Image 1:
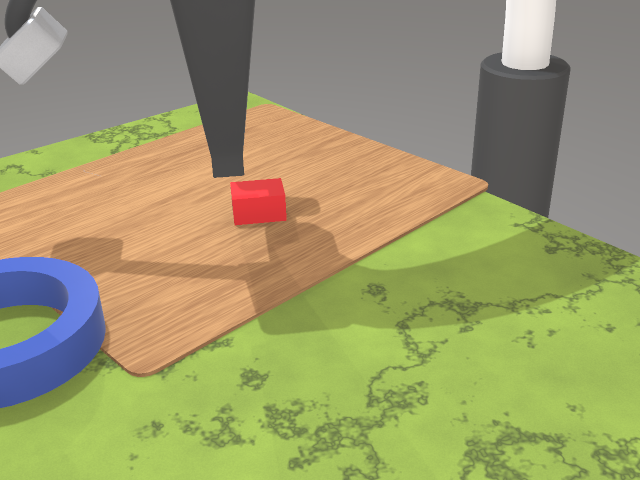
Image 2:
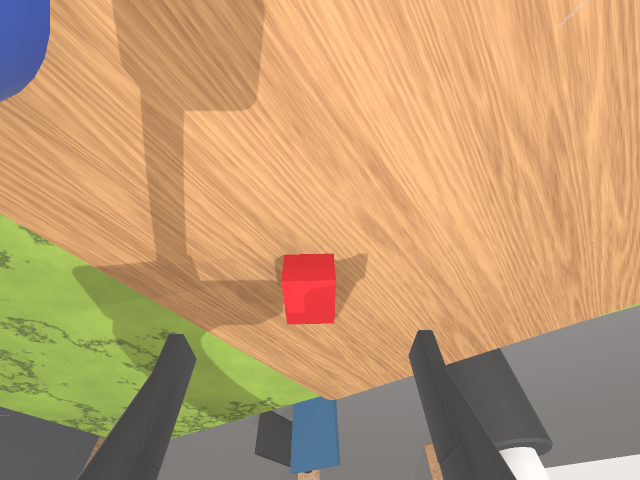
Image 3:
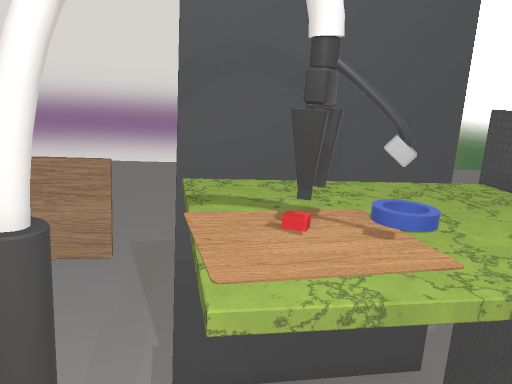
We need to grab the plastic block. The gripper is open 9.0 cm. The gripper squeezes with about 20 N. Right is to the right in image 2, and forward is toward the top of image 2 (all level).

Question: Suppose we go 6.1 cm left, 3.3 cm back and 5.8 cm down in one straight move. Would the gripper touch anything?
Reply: Yes.
